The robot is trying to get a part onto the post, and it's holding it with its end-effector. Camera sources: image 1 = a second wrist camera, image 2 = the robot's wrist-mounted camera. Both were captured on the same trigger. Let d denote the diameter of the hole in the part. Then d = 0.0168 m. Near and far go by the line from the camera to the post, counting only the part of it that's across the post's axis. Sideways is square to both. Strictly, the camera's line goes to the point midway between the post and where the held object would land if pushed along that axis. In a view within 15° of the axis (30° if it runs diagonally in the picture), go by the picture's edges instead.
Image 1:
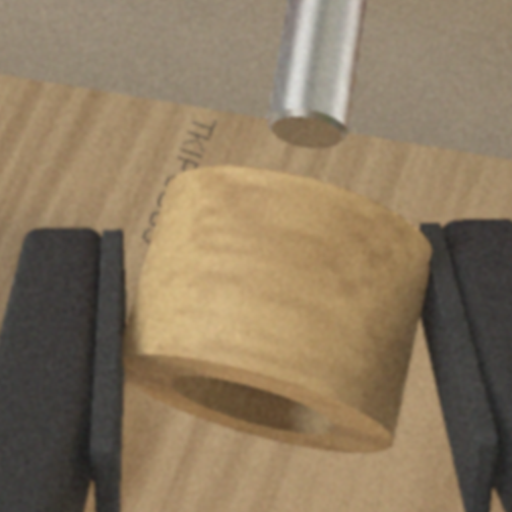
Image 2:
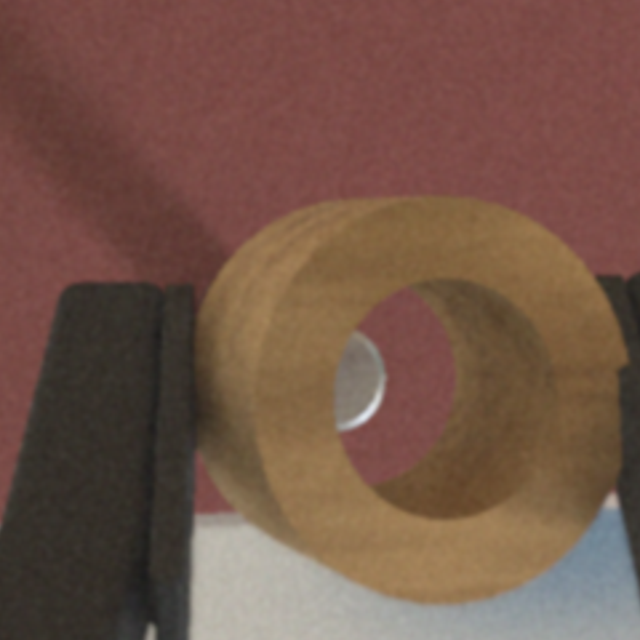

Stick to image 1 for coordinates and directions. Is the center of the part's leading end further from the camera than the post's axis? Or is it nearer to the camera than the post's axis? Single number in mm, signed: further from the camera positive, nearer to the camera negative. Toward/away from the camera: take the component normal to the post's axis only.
1
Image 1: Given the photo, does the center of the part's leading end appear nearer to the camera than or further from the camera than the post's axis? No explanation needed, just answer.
Further
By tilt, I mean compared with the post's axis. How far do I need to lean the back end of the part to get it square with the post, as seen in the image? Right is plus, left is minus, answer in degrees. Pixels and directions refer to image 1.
4.9°
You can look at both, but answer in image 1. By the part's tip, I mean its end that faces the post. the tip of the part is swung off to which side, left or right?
right
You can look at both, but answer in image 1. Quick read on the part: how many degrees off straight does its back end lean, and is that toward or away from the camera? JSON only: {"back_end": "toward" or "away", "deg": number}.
{"back_end": "away", "deg": 3.5}
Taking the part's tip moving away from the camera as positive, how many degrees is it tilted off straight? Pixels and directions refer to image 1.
-3.5°
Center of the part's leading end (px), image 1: (297, 222)
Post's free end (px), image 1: (306, 132)
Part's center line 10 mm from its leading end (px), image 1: (274, 313)
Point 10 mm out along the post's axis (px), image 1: (292, 218)
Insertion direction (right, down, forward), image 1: [0.20, -0.85, 0.49]
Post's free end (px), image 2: (336, 379)
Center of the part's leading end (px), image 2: (357, 378)
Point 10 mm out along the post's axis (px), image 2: (365, 397)
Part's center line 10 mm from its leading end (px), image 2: (400, 387)
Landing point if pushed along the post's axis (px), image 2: (329, 362)
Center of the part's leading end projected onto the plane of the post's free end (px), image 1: (310, 139)
